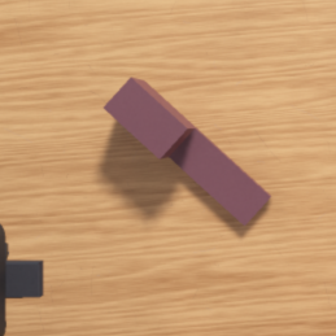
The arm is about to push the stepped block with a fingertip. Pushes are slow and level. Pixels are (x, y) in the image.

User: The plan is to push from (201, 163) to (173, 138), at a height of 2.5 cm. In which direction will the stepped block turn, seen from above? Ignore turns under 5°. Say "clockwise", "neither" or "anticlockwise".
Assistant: neither
